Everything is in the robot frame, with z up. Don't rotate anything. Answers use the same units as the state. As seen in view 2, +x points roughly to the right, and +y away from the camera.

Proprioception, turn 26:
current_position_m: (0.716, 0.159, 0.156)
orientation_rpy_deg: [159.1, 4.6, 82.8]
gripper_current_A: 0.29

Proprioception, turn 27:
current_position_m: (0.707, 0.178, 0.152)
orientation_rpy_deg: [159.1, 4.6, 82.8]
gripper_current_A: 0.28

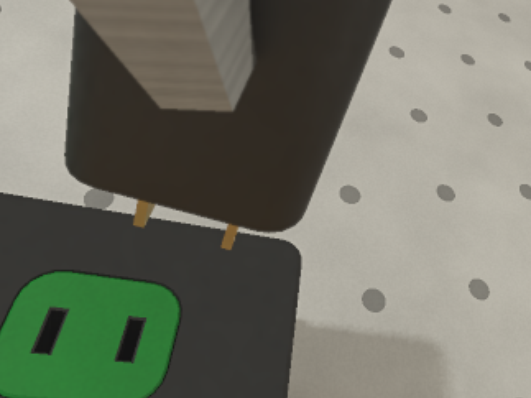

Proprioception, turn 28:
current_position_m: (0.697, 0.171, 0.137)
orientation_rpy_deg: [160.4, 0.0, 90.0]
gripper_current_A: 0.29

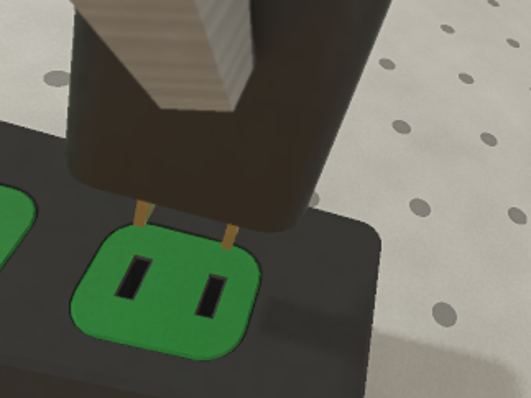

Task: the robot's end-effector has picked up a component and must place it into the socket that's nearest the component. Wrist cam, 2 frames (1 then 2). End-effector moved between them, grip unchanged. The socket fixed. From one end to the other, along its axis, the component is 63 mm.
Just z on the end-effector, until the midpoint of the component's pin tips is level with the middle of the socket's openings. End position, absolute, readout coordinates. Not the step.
(0.697, 0.171, 0.120)
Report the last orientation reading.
[160.4, 0.0, 90.0]
